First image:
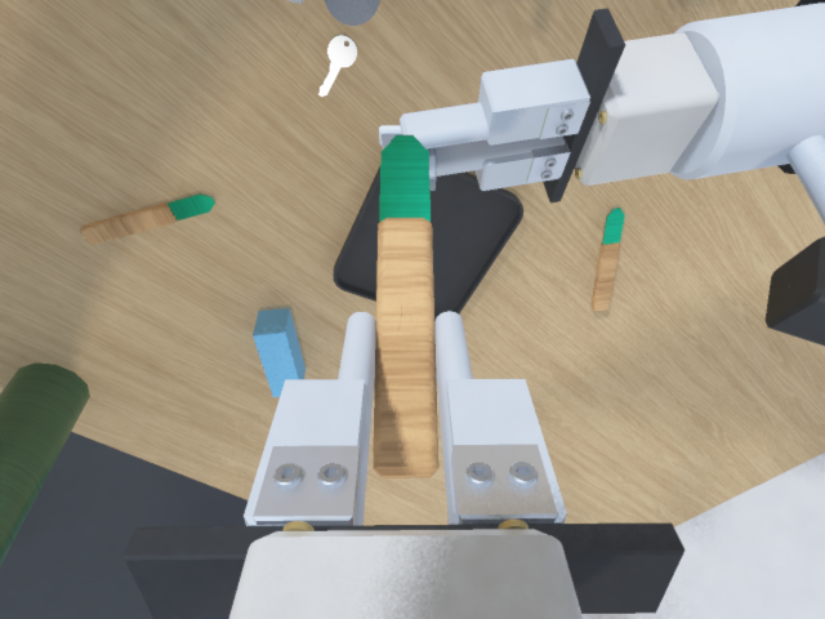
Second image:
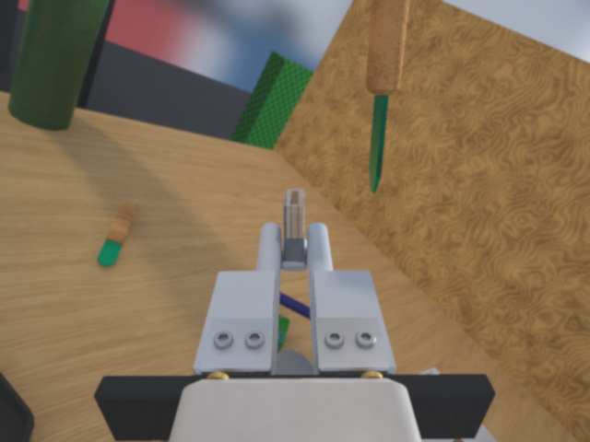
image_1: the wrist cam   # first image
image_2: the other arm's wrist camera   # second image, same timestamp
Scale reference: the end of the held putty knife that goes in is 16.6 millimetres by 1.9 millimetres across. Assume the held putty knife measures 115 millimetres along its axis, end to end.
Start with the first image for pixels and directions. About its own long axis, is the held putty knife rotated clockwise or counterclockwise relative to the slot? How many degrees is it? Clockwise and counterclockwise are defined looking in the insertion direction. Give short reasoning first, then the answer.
Across its leading end, its midline runs from (396, 135) to (413, 135)
Matched to the slot, that would run from (396, 135) to (413, 135)
So it's rolled about 0°
So: 0 deg
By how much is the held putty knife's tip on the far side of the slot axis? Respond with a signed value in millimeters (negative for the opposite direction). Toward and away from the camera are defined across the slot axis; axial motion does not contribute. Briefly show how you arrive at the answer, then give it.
The first image: leading end at (404, 135), slot at (408, 184)
The second image: leading end at (372, 191), slot at (294, 197)
Let g be the gap along the axis, d the offset away from the first image's camera, and s the offset to the right in the first image
s ≈ -1.6 mm
In the first image it looks -16.8 mm out along the axis: 0.8 g + 0.6 d = -16.8
In the second image it looks 30.9 mm across the axis (right is positive): -1.0 d - 0.03 s = 30.9
Solving: g = 2.1 mm, d = -30.9 mm
So: -30.9
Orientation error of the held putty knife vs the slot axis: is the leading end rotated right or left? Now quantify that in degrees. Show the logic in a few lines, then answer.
Leading end at (404, 135)
50 mm back along its center line: (405, 260)
If it were straight, that would be at (403, 260)
The difference has a component of 2.0 px right
At about 3.19 px/mm, that's 2.0 / 3.19 = 0.6 mm
Its rear end leans asin(0.6 / 50) = 1° that way, so its leading end points left
So: Left, 1 deg
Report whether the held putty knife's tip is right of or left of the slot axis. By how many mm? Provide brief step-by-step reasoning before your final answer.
Leading end at (404, 135), slot at (408, 184)
Gap along the axis ≈ 2.3 mm
Pushed straight in, it lands at (404, 130)
Its miss has a component of 4.1 px left
Scale that way ≈ 2.62 px/mm
Offset = 4.1 / 2.62 = 1.6 mm
So: Left, 1.6 mm
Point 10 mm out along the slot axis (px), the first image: (408, 204)
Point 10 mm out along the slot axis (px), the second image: (294, 172)
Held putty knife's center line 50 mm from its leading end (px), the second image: (385, 52)
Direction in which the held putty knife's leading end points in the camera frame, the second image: [0.00, 0.93, 0.37]
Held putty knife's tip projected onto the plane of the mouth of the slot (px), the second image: (372, 197)
